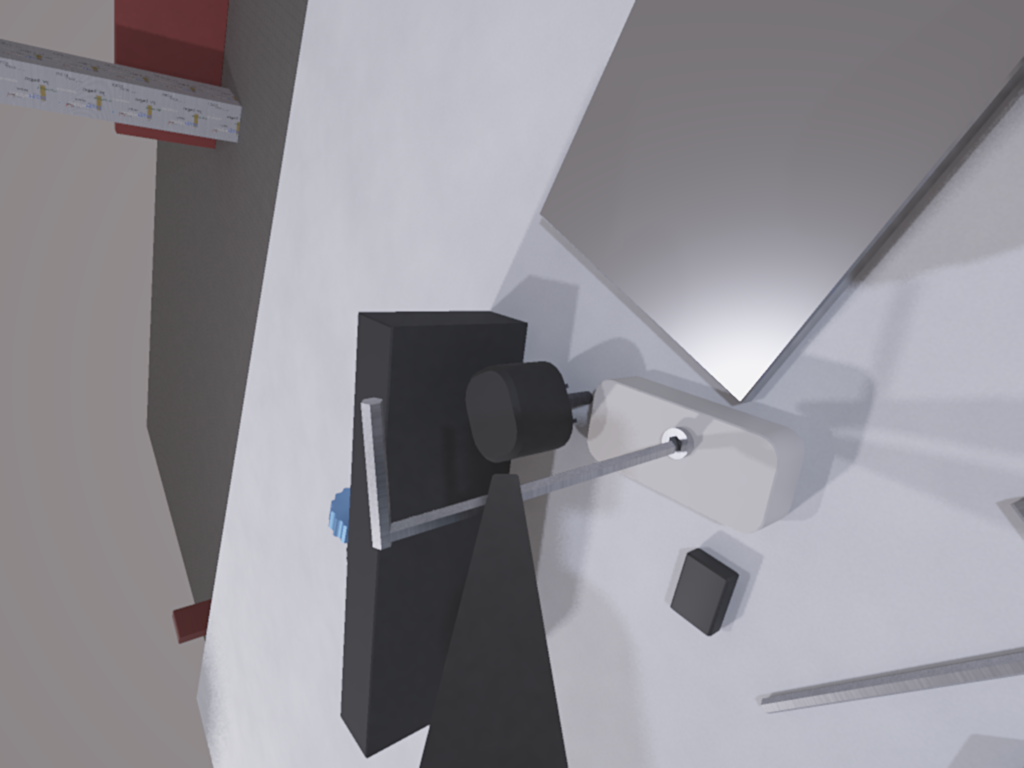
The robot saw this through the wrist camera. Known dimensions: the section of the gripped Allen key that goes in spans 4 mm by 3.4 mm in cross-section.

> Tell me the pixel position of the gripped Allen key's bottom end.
[671, 447]

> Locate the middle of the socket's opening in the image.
[674, 443]

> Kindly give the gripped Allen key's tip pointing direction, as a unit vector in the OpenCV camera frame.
[0.85, -0.16, 0.50]

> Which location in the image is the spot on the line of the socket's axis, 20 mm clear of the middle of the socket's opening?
[627, 456]

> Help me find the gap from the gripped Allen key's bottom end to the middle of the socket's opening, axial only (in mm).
1.7

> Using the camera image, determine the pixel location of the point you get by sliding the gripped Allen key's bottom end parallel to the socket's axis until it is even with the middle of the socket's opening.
[674, 446]

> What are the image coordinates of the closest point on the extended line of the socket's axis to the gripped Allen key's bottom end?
[671, 444]

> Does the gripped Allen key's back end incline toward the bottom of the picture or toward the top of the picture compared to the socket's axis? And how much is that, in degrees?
1 deg down

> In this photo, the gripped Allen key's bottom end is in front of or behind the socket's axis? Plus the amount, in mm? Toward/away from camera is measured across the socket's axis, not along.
0.3 mm behind

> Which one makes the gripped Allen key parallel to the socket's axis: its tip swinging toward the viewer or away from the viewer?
away

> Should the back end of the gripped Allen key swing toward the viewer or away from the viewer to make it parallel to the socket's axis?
toward

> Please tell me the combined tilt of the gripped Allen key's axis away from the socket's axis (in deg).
10
